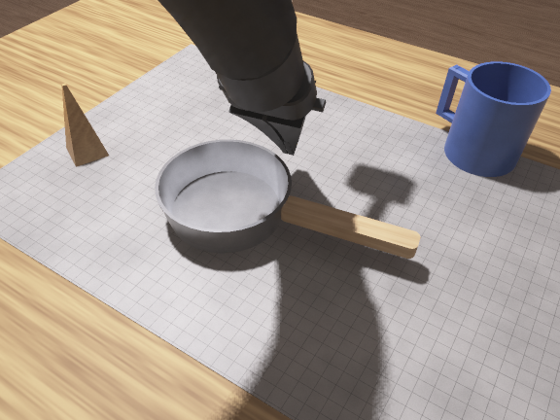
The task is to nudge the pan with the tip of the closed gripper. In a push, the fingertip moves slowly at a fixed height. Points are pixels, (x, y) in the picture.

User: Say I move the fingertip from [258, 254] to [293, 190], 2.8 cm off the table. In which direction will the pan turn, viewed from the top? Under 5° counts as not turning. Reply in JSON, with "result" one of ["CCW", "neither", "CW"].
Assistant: {"result": "CCW"}

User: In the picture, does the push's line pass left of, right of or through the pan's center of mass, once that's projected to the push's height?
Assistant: Right of it

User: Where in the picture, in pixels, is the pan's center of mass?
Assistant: [235, 202]

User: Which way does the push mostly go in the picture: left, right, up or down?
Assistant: up
